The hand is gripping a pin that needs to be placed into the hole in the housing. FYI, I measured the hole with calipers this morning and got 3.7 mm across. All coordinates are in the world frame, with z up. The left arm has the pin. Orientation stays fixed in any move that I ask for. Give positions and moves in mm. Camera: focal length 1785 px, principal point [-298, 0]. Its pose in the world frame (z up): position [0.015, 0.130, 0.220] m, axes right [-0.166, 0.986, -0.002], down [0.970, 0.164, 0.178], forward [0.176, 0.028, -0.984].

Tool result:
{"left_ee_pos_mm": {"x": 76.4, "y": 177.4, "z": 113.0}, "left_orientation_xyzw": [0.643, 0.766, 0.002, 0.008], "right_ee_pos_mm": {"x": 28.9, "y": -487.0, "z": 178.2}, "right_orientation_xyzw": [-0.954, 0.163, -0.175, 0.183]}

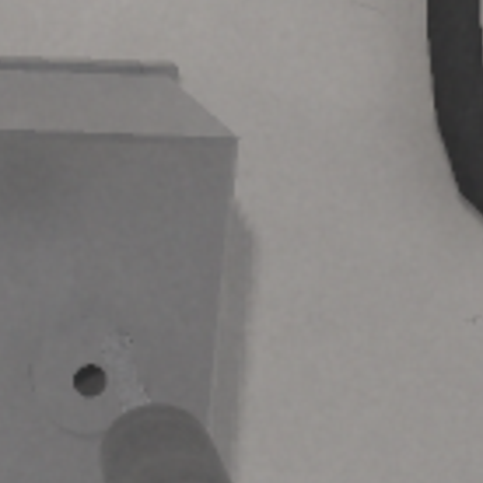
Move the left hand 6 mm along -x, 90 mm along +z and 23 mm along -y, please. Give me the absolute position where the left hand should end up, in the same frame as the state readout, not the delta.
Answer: {"x": 70.4, "y": 154.4, "z": 203.0}
